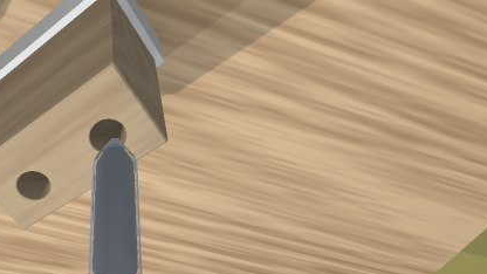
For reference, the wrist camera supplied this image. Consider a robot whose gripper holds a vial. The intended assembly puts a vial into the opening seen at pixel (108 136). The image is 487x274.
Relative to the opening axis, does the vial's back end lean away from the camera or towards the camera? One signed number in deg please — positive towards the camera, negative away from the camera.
-2
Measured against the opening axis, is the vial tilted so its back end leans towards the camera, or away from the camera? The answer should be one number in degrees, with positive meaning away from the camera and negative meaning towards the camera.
2
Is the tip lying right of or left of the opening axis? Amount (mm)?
2.1 mm right
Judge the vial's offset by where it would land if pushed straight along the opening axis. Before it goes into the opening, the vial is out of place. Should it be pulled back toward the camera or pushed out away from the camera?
Pushed out
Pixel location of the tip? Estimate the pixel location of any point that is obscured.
x=114, y=142
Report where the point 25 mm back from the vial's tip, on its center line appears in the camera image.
x=114, y=196
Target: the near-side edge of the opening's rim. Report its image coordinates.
x=107, y=119
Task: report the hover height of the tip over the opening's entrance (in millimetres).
32.5
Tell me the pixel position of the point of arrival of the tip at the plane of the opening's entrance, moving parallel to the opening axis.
x=112, y=90
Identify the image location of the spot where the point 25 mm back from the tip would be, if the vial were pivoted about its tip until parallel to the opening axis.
x=117, y=193
